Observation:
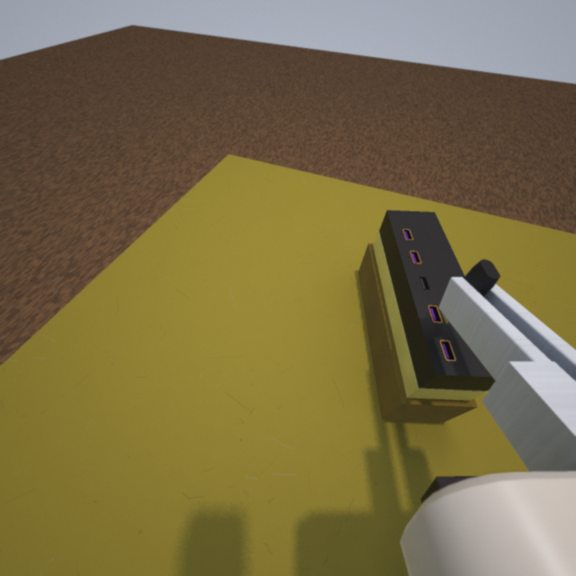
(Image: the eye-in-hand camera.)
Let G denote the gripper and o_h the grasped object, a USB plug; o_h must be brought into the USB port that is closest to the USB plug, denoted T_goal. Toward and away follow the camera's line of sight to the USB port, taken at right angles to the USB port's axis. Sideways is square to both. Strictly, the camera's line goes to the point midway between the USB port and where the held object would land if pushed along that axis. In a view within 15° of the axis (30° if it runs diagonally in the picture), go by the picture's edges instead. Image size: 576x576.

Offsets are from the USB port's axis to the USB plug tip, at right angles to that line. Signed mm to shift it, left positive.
6 mm
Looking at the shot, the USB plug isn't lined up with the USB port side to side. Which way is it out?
Right
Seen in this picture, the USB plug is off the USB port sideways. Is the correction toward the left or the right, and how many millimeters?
Toward the left, 6 mm
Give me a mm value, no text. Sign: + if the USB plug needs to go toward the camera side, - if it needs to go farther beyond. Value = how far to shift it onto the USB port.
-7
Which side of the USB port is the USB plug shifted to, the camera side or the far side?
The camera side, 7 mm.
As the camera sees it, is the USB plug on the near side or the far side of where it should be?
the near side
